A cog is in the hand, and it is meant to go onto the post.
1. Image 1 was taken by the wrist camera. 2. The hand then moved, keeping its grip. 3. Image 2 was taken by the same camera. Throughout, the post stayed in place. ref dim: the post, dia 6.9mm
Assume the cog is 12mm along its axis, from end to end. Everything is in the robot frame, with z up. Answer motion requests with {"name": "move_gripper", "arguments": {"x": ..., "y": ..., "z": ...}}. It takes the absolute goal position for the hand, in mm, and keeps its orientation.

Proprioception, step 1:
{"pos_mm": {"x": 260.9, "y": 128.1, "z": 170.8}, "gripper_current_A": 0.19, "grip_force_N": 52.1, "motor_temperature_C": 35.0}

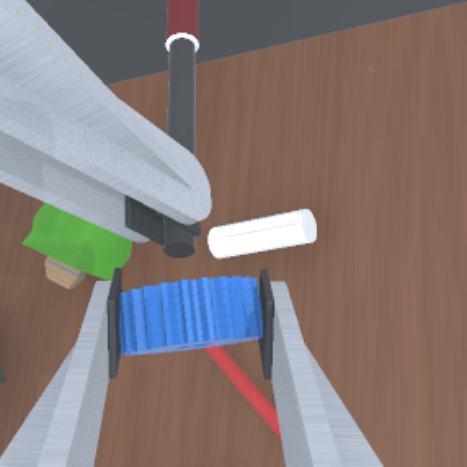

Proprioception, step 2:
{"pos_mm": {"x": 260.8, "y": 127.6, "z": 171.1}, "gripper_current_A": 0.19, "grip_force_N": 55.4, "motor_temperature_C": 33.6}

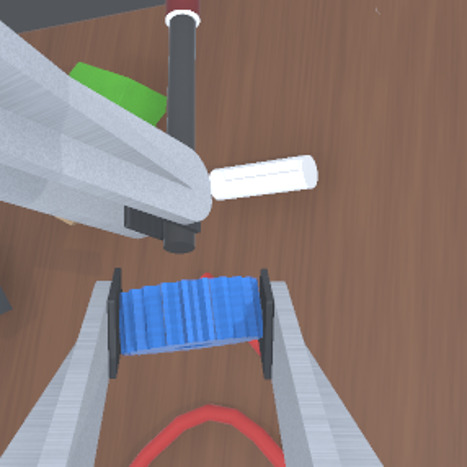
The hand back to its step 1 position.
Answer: {"name": "move_gripper", "arguments": {"x": 260.9, "y": 128.1, "z": 170.8}}
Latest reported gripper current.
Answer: 0.19 A
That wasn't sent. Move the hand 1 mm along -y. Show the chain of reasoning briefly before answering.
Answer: Now at {"x": 260.8, "y": 127.6, "z": 171.1}
Move by {"x": 0.0, "y": -1.0, "z": 0.0}
x: 260.8 + 0.0 = 260.8
y: 127.6 - 1.0 = 126.6
z: 171.1 + 0.0 = 171.1
Answer: {"name": "move_gripper", "arguments": {"x": 260.8, "y": 126.6, "z": 171.1}}
